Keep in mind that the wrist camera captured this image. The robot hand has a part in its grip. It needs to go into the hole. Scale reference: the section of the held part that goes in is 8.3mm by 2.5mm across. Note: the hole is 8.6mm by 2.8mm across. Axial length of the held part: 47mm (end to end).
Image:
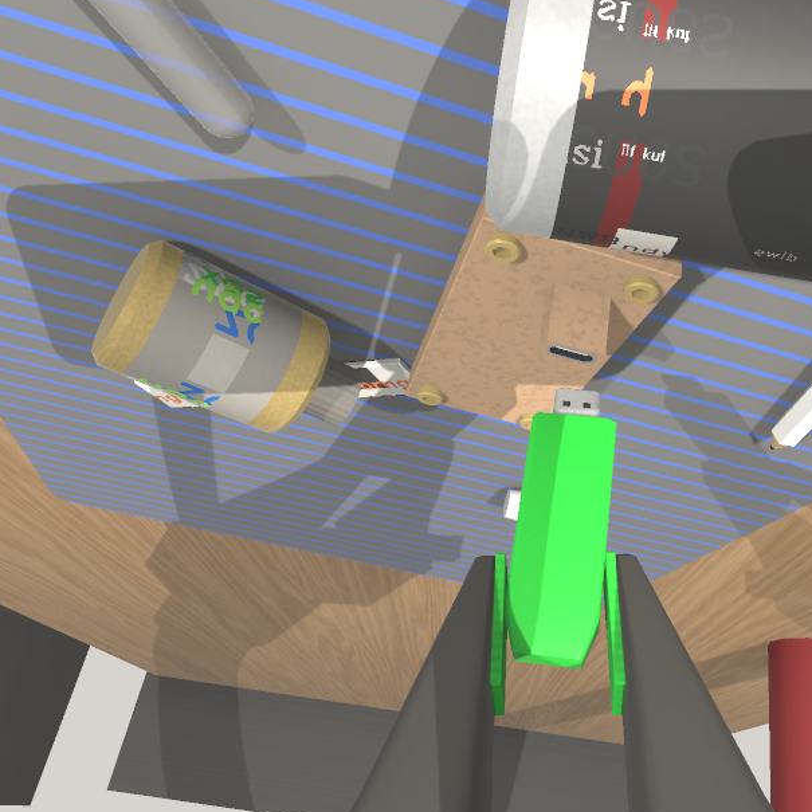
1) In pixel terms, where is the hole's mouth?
[571, 354]
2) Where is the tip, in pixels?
[578, 392]
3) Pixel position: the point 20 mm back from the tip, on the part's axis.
[566, 493]
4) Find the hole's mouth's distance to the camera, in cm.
15.3 cm
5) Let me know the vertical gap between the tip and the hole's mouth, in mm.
8.2
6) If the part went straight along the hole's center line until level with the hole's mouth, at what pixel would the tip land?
[582, 353]
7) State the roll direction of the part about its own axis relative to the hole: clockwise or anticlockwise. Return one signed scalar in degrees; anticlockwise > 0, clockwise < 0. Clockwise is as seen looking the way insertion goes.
+21
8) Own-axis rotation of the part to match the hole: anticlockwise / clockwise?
Clockwise
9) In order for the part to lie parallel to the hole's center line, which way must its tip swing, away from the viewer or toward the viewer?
Toward
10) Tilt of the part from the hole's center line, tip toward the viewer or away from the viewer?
Away
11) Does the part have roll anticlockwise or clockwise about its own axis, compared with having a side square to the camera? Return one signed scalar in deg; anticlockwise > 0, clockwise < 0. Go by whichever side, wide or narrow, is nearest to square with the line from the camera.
+3
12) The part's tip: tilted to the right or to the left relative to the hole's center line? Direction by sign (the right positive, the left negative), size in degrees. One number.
0
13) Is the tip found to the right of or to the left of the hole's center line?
Right
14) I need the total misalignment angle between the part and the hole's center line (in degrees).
3
